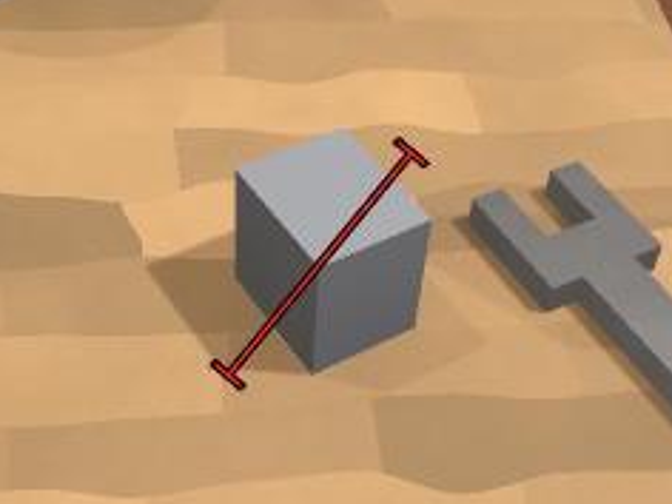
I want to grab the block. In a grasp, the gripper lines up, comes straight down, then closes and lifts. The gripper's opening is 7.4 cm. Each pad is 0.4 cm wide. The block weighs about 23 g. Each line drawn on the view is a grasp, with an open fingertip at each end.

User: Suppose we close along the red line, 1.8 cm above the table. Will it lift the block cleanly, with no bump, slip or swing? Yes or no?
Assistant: Yes
